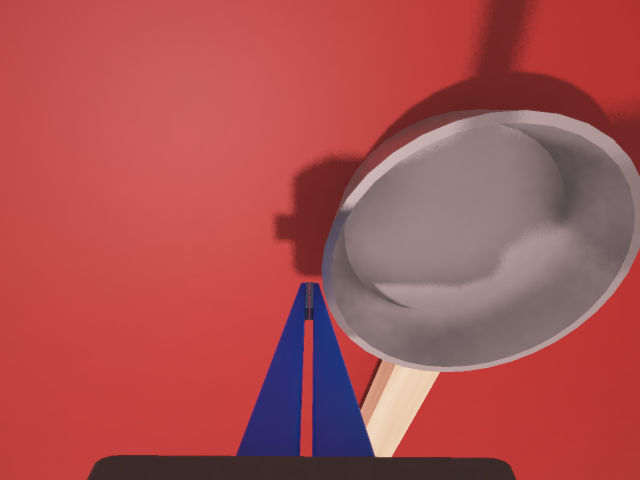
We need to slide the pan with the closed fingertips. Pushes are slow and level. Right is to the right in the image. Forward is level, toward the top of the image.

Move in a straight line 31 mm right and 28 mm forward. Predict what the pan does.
It slides, and turns clockwise by about 30° (seen from above).
